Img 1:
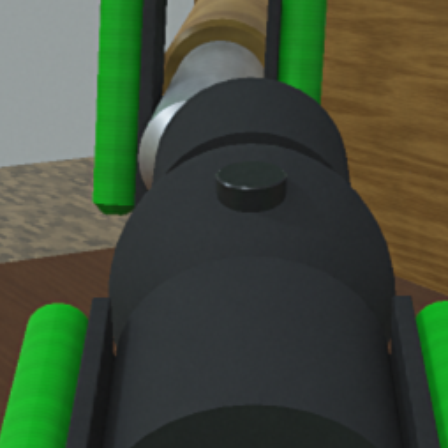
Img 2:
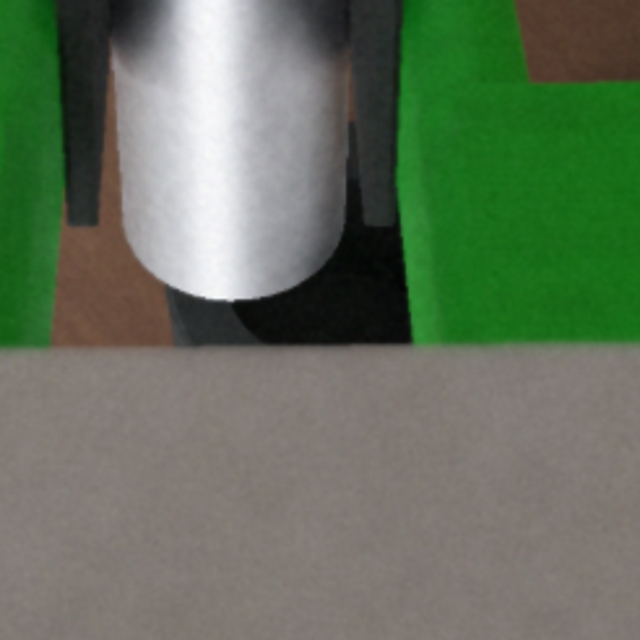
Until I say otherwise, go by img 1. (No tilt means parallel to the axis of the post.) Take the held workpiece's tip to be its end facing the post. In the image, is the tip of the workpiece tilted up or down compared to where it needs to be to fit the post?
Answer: up
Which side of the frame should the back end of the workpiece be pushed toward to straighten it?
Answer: Left
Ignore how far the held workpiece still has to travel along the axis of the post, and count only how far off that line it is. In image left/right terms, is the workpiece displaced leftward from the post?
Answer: No
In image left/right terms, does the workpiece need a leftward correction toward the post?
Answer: Yes
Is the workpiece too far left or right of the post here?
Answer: right
